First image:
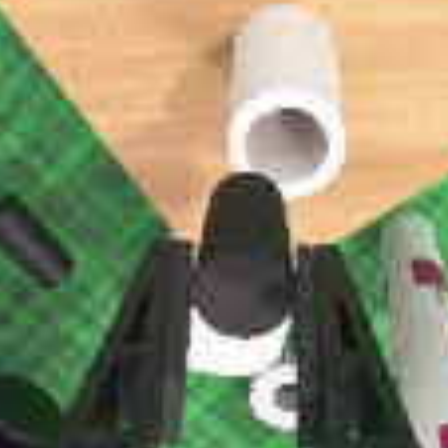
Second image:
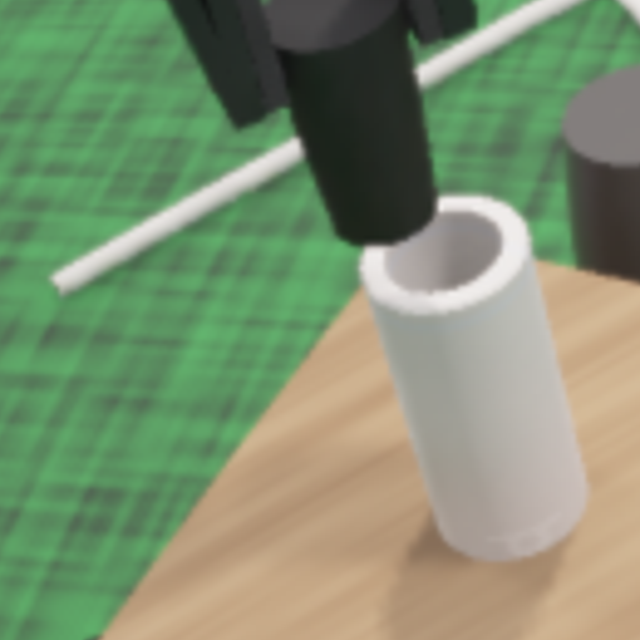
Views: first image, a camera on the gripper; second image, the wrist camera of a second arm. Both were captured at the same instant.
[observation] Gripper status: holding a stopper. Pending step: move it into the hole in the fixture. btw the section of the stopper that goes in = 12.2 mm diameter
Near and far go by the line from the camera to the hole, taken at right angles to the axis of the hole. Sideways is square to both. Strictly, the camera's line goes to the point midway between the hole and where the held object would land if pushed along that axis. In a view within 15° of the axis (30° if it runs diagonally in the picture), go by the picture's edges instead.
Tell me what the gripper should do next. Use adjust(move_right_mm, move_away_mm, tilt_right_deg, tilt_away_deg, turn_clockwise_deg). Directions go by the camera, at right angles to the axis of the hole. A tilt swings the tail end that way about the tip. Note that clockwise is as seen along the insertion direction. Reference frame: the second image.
adjust(4.5, 5.2, 0, 0, 0)
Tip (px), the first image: (246, 205)
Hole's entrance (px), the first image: (286, 145)
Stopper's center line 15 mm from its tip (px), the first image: (245, 258)
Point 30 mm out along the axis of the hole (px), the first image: (288, 246)
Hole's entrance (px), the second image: (443, 250)
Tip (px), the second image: (385, 211)
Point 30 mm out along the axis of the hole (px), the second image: (382, 11)
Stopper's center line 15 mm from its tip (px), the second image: (351, 88)
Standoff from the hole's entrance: 11 mm
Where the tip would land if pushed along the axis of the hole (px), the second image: (409, 296)
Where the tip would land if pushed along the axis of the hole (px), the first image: (248, 170)
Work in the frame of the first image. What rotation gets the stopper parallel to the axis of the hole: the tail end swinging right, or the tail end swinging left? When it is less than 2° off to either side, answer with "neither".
neither
